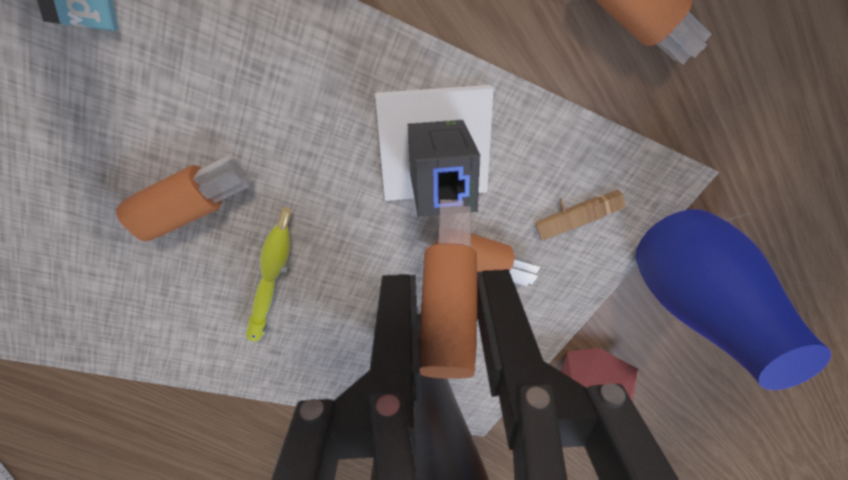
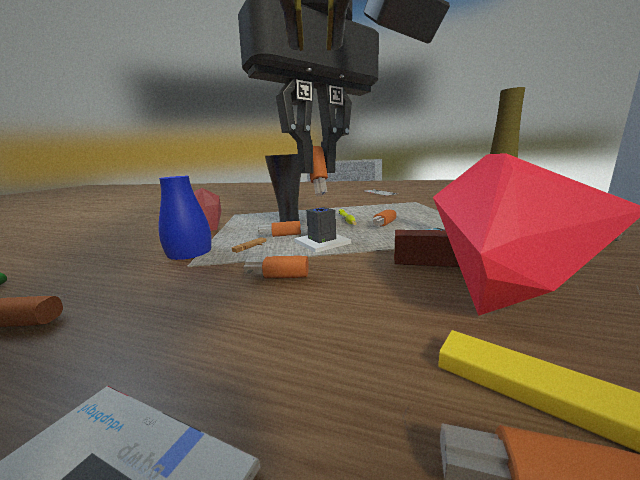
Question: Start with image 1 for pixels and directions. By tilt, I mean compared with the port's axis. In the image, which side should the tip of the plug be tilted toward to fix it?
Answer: Left
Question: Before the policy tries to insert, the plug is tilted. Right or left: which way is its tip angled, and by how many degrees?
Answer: Right, 16.2 degrees
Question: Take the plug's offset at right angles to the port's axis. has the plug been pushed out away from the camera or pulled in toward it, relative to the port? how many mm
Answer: pulled in toward the camera, 1.4 mm
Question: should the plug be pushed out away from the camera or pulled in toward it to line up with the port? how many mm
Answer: pushed out away from the camera, 1.4 mm
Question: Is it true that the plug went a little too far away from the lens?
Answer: No
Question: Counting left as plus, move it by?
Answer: -1.0 mm
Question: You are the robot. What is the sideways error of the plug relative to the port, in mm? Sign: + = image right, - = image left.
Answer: -1.0 mm
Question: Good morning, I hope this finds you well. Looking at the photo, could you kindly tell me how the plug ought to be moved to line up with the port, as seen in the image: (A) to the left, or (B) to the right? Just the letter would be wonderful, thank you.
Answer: B
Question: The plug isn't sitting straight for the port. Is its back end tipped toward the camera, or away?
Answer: Away
